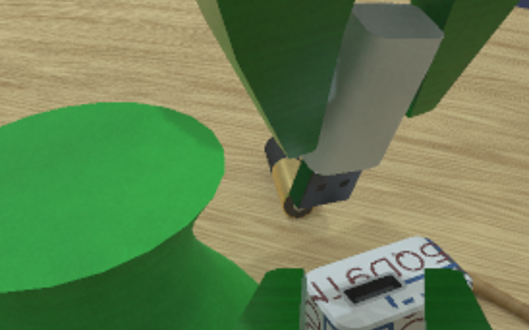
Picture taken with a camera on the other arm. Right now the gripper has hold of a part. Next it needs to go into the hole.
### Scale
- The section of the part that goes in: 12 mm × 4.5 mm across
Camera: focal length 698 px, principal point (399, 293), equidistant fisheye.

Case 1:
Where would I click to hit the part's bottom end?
(318, 197)
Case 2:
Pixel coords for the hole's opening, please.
(373, 288)
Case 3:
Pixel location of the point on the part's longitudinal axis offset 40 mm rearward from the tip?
(392, 32)
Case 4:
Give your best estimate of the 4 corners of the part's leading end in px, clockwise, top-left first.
(287, 193), (338, 184), (348, 200), (297, 210)
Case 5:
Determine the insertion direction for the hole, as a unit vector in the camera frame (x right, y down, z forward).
[-0.06, 0.75, 0.65]
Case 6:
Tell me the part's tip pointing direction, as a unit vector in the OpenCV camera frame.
[-0.37, 0.58, 0.73]
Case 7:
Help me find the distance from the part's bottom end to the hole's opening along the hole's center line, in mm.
22.7 mm
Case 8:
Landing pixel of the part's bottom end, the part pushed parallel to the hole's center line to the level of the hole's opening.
(319, 284)
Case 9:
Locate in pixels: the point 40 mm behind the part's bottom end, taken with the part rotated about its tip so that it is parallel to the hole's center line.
(320, 2)
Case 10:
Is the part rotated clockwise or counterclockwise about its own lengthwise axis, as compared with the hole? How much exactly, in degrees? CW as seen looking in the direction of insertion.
counterclockwise, 3.2°
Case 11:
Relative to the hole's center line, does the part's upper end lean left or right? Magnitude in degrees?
right, 17.7°
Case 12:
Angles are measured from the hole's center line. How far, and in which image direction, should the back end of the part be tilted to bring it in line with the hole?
17.7° to the left
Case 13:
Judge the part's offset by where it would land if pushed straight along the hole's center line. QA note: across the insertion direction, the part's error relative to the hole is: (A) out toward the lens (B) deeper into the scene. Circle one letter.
B
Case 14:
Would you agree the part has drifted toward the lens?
No
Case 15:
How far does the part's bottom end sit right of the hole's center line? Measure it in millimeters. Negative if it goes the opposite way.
-11.7
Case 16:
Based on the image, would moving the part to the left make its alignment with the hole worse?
Yes
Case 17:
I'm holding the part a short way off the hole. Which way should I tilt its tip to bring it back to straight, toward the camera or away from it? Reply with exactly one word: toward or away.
toward
